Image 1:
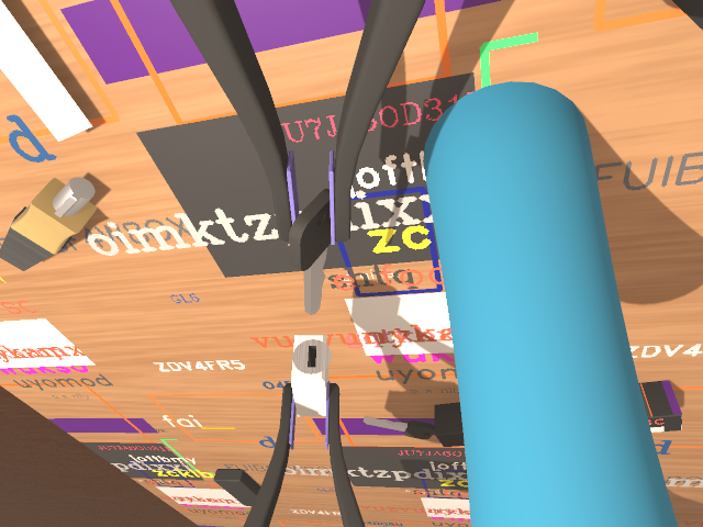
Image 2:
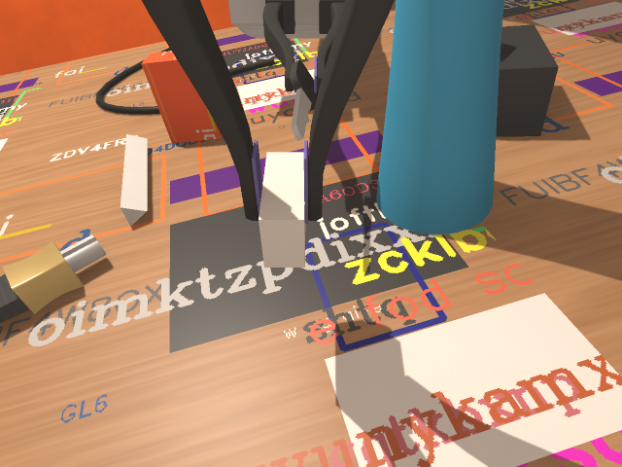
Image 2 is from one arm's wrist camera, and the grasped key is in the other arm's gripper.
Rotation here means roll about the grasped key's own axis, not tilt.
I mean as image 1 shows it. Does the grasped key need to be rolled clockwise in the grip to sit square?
no

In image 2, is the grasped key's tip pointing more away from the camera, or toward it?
toward

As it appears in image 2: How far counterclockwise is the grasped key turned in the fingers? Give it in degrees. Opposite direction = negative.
+31.9

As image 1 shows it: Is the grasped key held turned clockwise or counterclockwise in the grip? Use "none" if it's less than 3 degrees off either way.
clockwise

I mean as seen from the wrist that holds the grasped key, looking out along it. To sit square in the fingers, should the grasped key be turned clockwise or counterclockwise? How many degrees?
counterclockwise, 31.9 degrees
